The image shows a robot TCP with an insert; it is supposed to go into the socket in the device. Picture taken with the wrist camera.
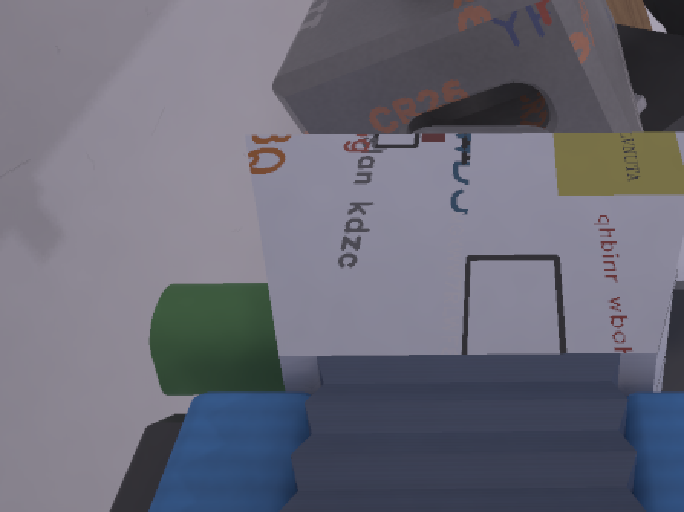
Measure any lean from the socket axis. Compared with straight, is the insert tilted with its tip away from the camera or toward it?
It's tilted with its tip away from the camera.
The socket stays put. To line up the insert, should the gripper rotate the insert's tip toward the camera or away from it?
Rotate the tip 2° toward the camera.
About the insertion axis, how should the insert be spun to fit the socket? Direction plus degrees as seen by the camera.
CCW 23°
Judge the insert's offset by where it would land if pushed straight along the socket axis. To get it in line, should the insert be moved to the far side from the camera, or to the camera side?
To the far side from the camera, 5 mm.
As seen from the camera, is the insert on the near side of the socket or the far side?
near
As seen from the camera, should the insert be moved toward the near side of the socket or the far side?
far
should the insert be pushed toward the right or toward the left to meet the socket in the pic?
toward the left
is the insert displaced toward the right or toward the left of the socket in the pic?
toward the right
